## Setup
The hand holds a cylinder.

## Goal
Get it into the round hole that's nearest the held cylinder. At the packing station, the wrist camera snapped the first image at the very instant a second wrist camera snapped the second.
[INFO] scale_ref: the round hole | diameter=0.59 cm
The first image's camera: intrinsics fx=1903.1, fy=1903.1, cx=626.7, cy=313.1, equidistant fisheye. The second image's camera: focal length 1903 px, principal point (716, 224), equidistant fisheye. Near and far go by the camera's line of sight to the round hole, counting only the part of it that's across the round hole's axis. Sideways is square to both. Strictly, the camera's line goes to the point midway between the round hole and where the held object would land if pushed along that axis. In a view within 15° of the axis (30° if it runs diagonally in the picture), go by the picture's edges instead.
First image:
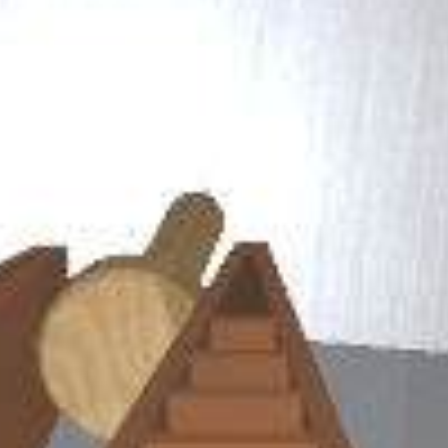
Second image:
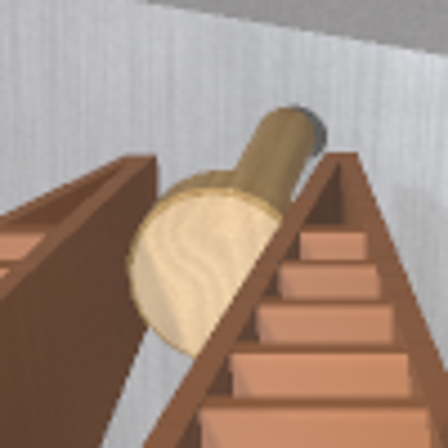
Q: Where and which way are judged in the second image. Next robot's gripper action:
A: Swing the cylinder's back end 17 degrees away from the camera, pivoting on its tip. Move the cylinder 0.9 mm right. Then push it straight in.
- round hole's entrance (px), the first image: (187, 213)
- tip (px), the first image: (195, 220)
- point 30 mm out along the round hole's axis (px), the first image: (203, 225)
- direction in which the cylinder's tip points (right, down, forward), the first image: [-0.08, -0.32, 0.94]
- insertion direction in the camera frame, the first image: [-0.27, -0.08, 0.96]
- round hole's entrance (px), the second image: (298, 133)
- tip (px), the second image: (285, 136)
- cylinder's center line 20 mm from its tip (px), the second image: (253, 201)
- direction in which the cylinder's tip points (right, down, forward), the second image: [-0.08, -0.32, 0.94]
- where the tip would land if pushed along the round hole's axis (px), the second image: (291, 127)
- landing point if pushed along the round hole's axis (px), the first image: (194, 219)

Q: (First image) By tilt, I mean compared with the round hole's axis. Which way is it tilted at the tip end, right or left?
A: right

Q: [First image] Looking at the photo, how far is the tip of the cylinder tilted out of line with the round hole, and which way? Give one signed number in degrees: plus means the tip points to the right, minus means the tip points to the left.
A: 10°
